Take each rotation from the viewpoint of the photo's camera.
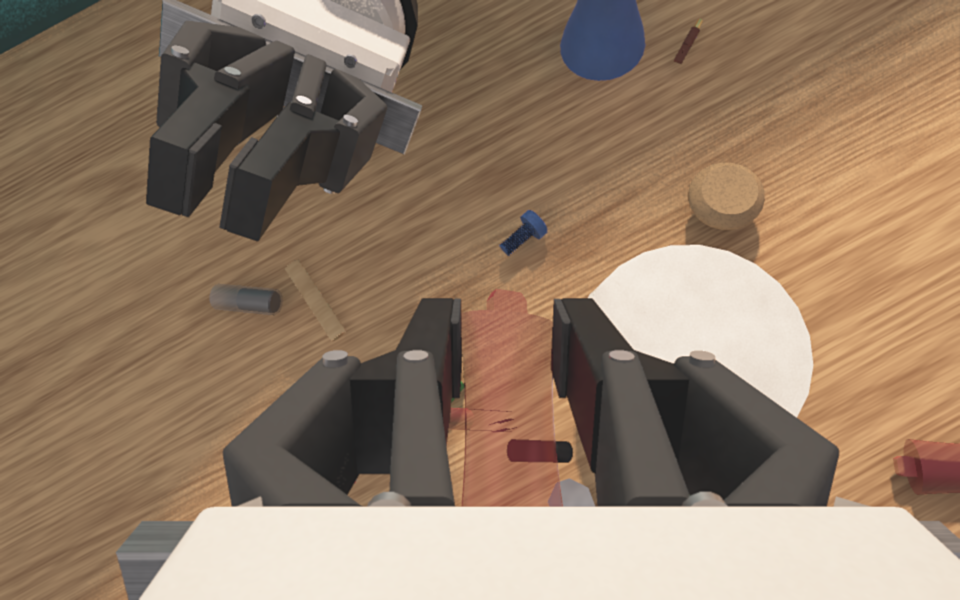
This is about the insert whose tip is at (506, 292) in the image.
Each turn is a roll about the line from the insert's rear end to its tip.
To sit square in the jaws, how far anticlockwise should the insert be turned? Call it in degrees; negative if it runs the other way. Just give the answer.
+25

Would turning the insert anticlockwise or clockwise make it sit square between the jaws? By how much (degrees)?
anticlockwise, 25°
